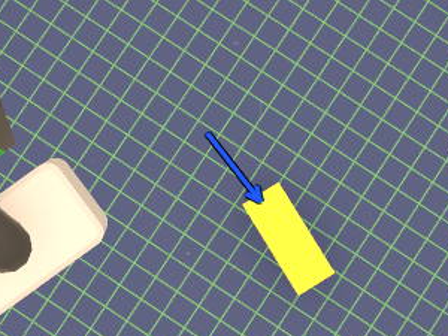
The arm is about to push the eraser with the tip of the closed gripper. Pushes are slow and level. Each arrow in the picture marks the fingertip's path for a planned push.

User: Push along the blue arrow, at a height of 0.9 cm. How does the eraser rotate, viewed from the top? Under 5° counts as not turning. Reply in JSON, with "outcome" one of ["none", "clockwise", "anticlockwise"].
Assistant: {"outcome": "none"}

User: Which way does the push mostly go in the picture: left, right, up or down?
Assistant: down

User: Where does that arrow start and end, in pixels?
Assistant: From [208, 134] to [259, 200]
